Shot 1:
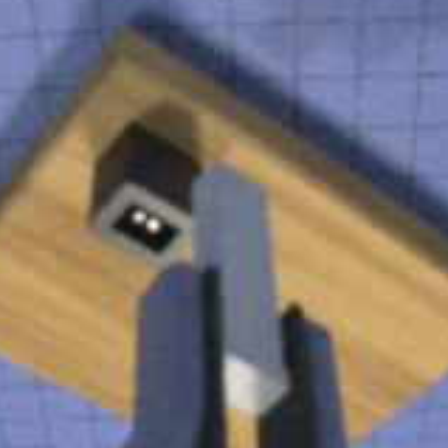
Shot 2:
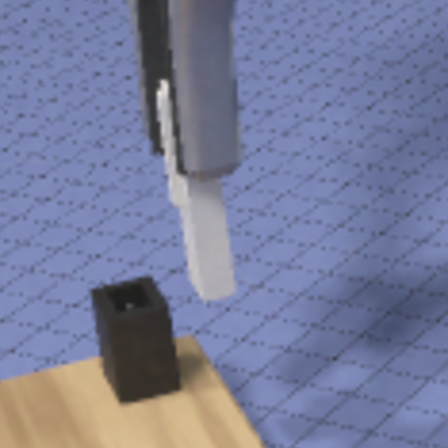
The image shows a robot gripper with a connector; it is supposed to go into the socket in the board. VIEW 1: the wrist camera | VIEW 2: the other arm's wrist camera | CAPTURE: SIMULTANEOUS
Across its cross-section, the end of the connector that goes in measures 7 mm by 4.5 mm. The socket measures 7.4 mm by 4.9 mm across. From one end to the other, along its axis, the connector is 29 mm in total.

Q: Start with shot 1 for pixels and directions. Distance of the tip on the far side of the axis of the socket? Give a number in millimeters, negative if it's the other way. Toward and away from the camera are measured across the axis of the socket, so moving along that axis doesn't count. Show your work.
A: Shot 1: tip at (229, 185), socket at (146, 229)
Shot 2: tip at (213, 289), socket at (129, 297)
Let g be the gap along the axis, d the offset away from shot 1's camera, and s the offset to the right in shot 1
s ≈ 9.6 mm
In shot 1 it looks -5.2 mm out along the axis: 0.63 g + 0.77 d - 0.05 s = -5.2
In shot 2 it looks -0.6 mm out along the axis: 0.9 g - 0.32 d - 0.29 s = -0.6
Solving: g = 0.2 mm, d = -6.3 mm
=> -6.3
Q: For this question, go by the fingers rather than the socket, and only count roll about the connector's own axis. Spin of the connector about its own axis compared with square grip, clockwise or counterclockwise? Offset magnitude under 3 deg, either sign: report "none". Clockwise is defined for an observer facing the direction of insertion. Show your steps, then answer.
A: Across its tip, its midline runs from (204, 170) to (253, 200)
Square in the fingers, that would run from (202, 172) to (256, 198)
So it's rolled about 6° clockwise
=> clockwise
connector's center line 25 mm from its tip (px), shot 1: (237, 350)
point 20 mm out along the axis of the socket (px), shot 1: (141, 354)
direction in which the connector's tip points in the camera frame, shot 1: [0.09, -0.67, 0.74]
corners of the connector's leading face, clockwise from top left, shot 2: (190, 282), (222, 275), (236, 295), (204, 303)
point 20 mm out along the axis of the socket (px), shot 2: (109, 161)
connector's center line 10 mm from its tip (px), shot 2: (203, 221)
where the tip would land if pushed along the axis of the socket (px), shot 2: (213, 290)
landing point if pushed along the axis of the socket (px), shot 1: (229, 184)
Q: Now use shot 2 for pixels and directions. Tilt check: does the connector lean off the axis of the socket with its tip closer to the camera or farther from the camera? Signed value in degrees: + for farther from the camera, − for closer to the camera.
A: 1
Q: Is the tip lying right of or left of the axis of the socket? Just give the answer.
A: right
